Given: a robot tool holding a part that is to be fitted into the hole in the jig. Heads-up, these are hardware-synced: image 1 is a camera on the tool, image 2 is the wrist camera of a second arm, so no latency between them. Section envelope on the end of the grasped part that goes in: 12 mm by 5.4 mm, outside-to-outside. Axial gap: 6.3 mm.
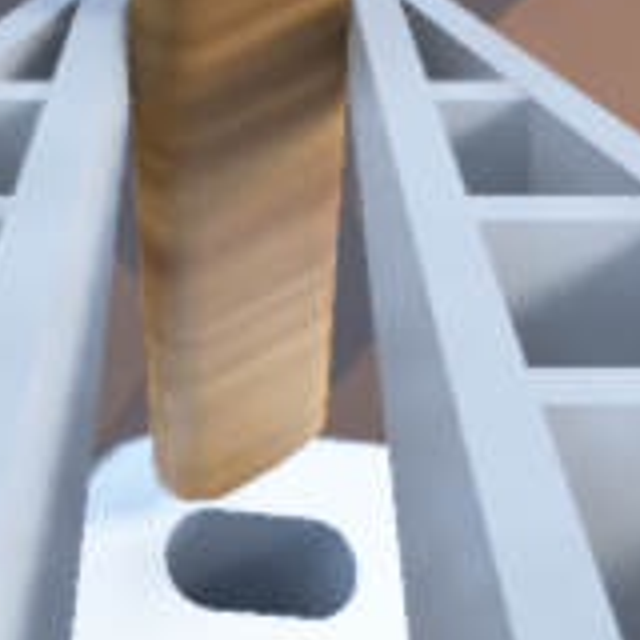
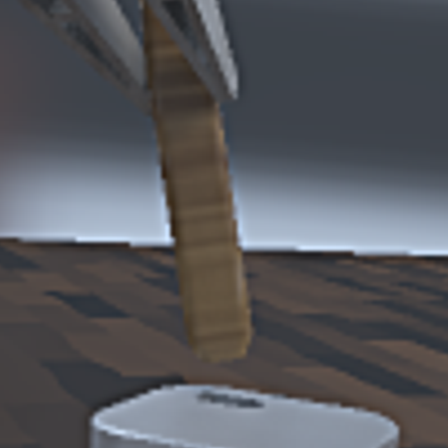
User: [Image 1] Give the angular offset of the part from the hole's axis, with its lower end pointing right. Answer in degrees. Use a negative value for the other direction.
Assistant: +14
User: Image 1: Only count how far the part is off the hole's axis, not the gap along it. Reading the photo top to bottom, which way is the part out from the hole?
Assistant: Toward the top
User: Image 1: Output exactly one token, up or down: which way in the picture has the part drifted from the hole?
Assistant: up
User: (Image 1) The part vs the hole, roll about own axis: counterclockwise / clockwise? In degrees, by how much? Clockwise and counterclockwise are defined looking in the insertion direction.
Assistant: 30° counterclockwise
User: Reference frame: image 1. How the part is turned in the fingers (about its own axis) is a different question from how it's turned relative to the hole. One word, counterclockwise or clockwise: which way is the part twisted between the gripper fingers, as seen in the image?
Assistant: counterclockwise
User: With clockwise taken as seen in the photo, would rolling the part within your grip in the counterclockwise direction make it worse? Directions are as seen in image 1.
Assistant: Yes
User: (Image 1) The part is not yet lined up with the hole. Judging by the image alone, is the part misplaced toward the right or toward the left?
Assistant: Toward the left
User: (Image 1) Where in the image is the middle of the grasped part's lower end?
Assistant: [239, 461]
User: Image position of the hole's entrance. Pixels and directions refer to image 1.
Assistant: [262, 563]
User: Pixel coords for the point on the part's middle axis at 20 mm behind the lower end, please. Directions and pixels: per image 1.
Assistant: [239, 322]
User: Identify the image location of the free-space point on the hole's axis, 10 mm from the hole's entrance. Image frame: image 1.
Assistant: [301, 504]
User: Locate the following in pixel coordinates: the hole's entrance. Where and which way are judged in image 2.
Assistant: [228, 400]
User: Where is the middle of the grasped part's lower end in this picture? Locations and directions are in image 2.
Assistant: [224, 359]
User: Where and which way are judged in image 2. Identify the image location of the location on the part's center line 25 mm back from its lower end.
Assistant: [203, 223]
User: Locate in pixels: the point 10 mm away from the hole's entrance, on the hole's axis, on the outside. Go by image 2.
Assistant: [232, 345]
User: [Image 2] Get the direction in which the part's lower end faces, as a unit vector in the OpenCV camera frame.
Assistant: [0.14, 0.99, 0.08]
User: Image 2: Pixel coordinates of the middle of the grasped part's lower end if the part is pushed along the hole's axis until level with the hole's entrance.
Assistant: [221, 393]
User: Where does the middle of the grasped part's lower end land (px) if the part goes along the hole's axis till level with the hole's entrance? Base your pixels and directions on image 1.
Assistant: [217, 499]
